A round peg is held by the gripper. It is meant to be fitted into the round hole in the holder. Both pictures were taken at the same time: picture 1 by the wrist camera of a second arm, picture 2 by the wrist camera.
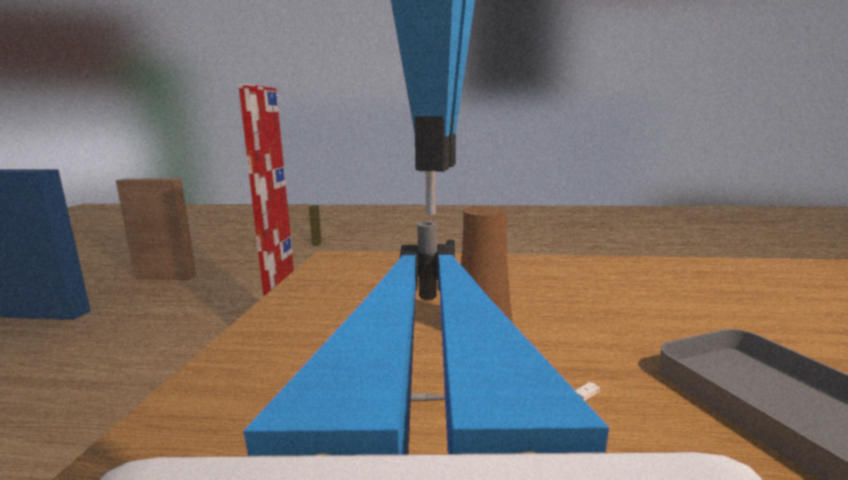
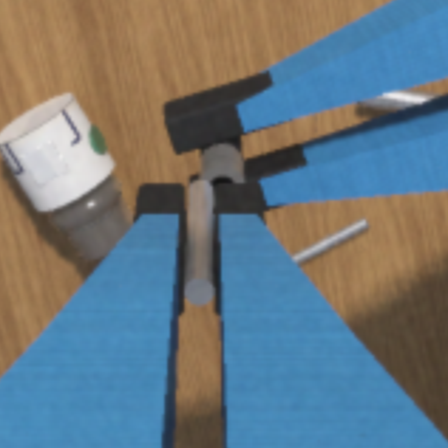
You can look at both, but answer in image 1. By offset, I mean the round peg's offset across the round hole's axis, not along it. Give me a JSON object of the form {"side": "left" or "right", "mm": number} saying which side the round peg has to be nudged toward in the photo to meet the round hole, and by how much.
{"side": "left", "mm": 1.8}
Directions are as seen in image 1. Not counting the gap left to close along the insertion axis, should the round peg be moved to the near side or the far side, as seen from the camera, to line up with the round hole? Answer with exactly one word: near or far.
near
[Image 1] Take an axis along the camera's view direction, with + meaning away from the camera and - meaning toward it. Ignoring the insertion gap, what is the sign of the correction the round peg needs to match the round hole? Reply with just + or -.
-
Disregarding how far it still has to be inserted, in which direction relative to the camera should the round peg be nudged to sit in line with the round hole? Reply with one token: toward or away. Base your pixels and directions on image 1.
toward
